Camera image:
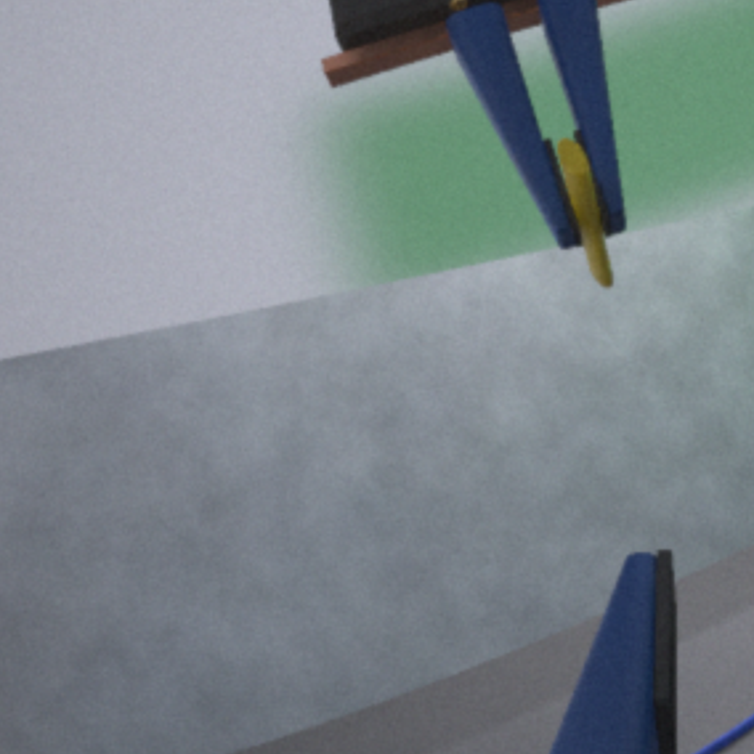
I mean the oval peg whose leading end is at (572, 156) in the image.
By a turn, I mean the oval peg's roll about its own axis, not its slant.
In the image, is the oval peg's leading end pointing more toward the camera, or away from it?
toward
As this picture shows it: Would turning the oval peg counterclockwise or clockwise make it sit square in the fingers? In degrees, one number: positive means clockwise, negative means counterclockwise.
11
